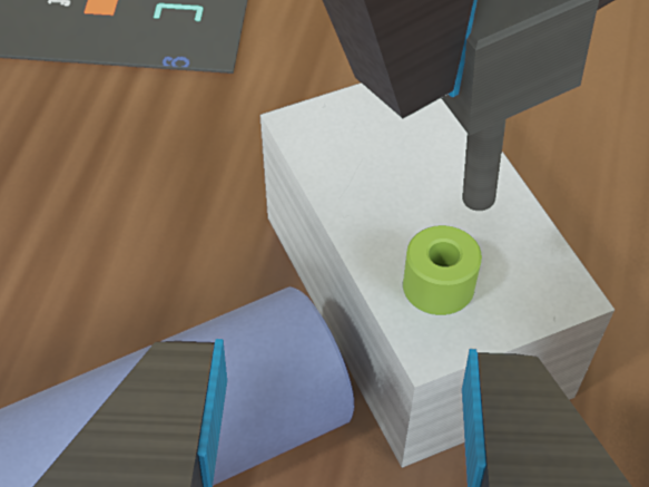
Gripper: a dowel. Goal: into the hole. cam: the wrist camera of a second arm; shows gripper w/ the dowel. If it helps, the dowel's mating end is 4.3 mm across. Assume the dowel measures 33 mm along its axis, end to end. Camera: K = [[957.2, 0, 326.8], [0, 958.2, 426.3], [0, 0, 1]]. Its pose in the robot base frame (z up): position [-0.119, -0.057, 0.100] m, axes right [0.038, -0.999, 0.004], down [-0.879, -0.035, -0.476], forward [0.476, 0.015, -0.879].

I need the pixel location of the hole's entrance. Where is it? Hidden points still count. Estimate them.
(444, 252)

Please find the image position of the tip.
(478, 199)

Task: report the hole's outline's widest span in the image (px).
32 px

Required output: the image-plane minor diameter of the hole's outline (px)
25 px

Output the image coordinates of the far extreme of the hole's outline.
(446, 240)

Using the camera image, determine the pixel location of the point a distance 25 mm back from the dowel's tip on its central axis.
(494, 42)

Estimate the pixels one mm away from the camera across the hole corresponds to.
5.6

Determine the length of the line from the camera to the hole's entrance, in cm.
13.8 cm

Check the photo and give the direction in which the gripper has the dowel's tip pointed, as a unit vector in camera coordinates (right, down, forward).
[0.08, 0.43, 0.90]

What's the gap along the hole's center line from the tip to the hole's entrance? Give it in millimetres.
14 mm

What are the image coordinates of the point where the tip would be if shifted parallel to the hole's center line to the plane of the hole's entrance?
(464, 269)

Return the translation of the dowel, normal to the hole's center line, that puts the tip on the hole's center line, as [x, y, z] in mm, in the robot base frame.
[2.9, 2.7, 0.0]

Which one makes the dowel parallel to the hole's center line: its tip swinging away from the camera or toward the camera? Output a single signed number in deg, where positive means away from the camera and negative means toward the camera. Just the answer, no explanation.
-4

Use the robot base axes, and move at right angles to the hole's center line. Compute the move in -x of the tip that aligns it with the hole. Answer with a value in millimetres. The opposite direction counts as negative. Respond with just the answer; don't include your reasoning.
-3

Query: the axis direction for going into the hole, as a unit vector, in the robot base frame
[0.00, 0.00, -1.00]

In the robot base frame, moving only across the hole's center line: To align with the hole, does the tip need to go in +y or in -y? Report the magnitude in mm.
+y, 3 mm

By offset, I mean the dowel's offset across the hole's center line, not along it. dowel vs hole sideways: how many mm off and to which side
3 mm, right

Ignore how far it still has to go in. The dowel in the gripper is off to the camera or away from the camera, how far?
To the camera, 2 mm.

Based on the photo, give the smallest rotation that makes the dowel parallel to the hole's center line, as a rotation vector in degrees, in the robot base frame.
[5, 3, 0]

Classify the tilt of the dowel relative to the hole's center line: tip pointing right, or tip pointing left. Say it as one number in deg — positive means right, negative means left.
4

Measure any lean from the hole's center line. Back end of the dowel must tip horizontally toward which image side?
Right

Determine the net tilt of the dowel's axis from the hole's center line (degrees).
6°
